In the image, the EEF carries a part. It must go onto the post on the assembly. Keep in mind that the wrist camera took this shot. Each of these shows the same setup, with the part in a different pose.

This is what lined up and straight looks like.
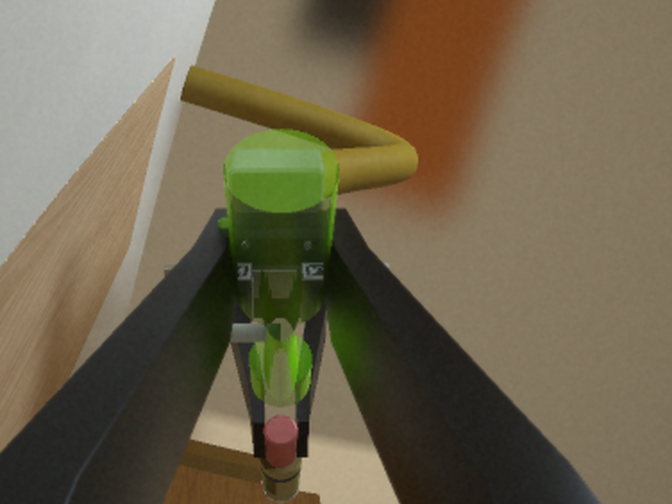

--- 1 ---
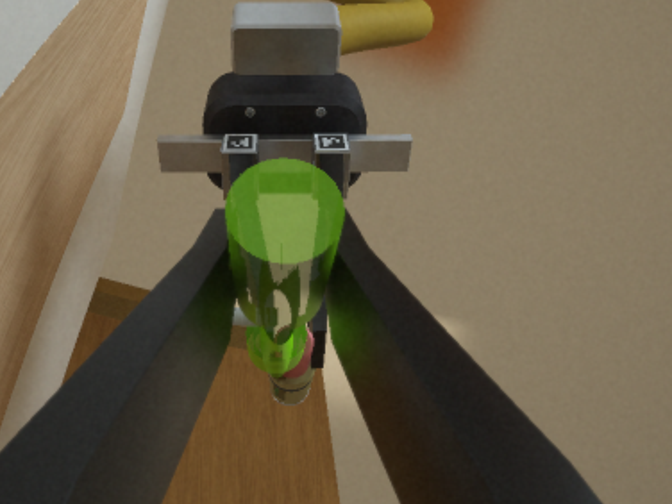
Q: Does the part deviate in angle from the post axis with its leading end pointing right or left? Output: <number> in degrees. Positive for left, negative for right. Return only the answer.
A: 1

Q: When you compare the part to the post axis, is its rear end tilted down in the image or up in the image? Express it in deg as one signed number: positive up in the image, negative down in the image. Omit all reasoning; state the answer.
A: 2

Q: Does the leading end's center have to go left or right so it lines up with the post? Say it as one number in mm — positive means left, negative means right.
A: -5.7

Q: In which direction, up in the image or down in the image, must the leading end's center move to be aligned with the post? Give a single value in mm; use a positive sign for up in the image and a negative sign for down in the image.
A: 2.1
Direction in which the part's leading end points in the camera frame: [-0.05, 0.57, 0.82]

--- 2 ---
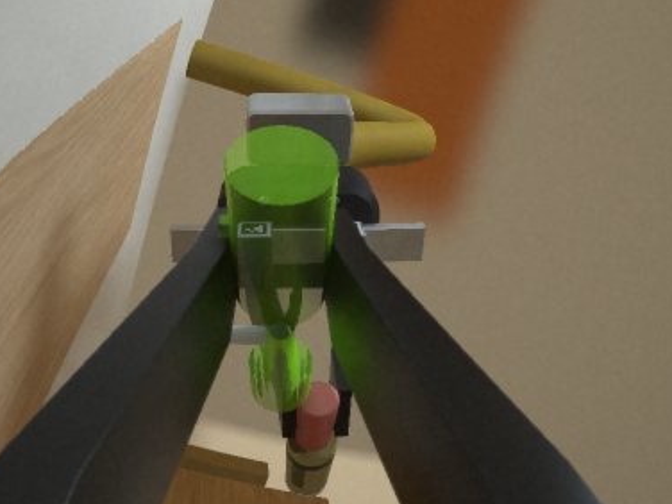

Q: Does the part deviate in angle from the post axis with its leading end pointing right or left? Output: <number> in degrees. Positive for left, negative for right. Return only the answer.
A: 0

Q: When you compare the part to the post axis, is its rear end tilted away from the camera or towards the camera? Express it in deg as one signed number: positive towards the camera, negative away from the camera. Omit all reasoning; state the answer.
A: -1

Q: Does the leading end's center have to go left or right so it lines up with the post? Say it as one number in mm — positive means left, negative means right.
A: -11.4

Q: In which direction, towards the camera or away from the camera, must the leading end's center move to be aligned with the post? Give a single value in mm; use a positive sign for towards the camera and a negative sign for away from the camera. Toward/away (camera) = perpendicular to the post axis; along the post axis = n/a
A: 2.9
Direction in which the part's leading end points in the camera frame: [-0.02, 0.75, 0.66]

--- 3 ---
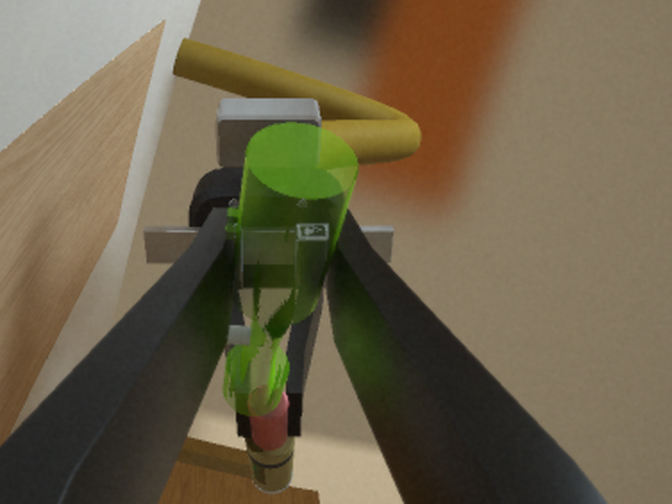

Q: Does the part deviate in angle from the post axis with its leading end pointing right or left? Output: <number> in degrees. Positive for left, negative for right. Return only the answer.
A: 8

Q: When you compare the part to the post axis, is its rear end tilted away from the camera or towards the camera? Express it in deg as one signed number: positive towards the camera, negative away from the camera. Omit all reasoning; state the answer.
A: -3

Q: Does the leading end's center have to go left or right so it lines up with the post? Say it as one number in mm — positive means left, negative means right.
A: -4.4
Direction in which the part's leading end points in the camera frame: [-0.15, 0.77, 0.62]

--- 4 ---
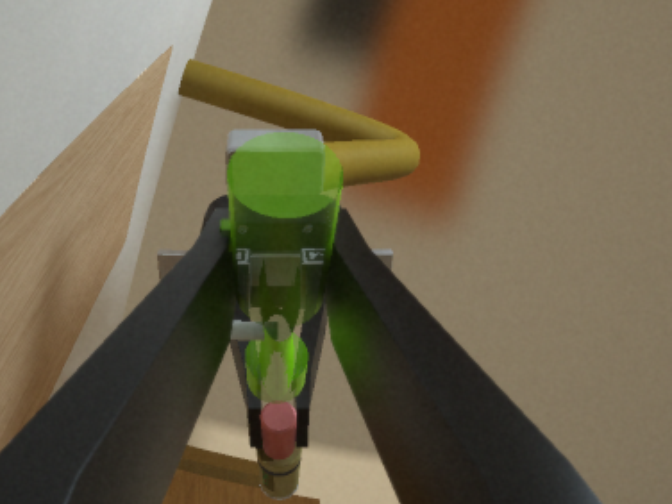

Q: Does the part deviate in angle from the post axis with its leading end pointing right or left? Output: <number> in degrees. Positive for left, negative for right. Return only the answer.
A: 1

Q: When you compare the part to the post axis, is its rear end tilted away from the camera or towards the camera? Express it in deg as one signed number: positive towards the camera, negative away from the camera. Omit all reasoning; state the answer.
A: 2

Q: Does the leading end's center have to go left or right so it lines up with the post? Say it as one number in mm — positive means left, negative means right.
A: -0.7

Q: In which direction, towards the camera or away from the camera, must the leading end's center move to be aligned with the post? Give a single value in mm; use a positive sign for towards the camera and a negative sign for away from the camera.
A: 1.6
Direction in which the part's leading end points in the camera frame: [-0.04, 0.72, 0.70]

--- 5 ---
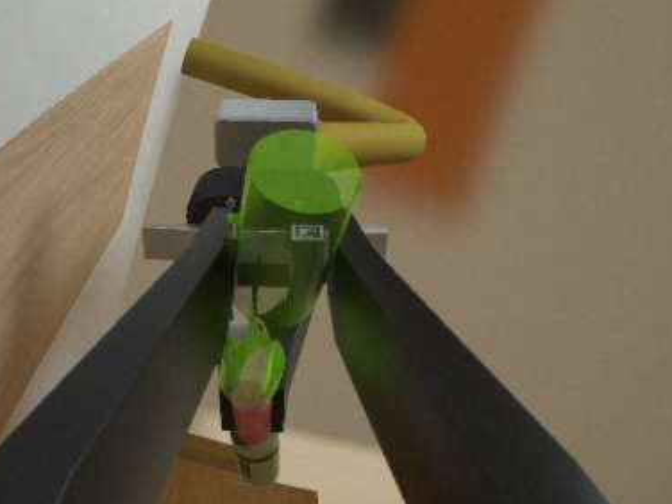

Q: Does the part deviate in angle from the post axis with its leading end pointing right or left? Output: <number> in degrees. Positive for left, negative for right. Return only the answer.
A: 9

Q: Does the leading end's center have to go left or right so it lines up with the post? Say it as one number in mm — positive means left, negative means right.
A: 0.0

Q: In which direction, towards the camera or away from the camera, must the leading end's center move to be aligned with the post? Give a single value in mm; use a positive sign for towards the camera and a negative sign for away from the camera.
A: 0.1
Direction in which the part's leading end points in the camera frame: [-0.17, 0.73, 0.67]

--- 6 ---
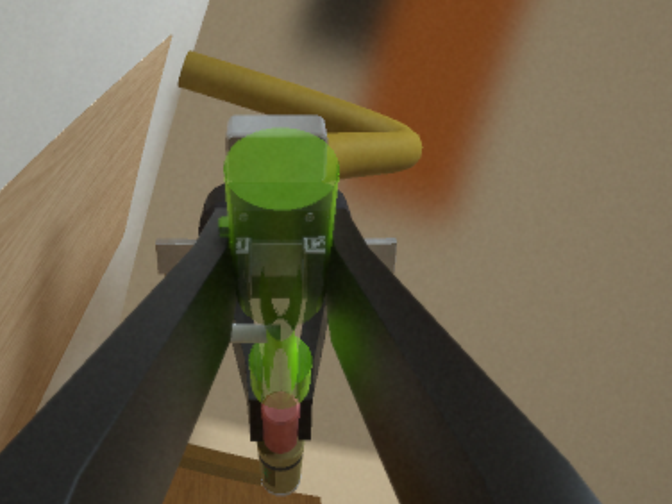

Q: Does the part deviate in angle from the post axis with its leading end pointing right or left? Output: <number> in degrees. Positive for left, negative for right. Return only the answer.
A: 0

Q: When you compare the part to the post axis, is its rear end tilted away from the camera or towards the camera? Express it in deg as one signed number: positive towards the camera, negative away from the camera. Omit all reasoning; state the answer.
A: 0

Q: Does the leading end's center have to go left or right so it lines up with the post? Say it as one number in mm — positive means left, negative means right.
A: 0.0

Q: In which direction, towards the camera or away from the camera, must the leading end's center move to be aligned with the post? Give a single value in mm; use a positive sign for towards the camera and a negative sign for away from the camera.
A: 0.2
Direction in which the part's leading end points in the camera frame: [-0.02, 0.74, 0.67]

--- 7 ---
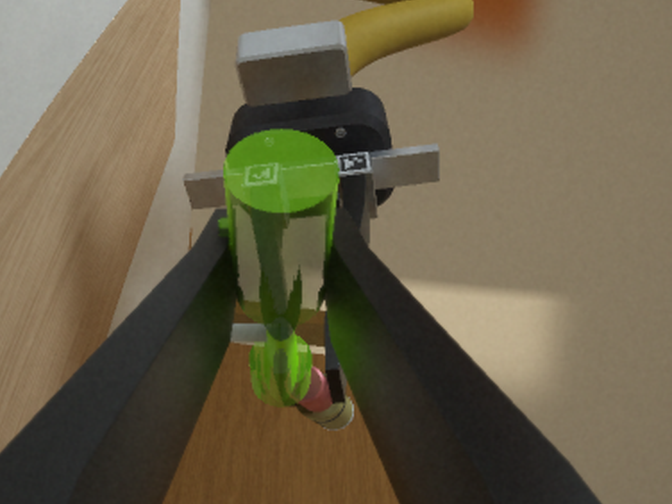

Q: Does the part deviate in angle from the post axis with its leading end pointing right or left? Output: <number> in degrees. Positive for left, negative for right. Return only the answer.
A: 10

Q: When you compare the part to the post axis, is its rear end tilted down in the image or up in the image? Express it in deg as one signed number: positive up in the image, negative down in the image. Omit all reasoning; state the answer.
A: 15

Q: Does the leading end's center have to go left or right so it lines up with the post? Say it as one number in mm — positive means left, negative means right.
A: -5.6

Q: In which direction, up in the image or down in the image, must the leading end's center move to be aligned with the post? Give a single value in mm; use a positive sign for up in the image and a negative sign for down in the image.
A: 0.7
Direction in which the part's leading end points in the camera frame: [-0.02, 0.73, 0.68]
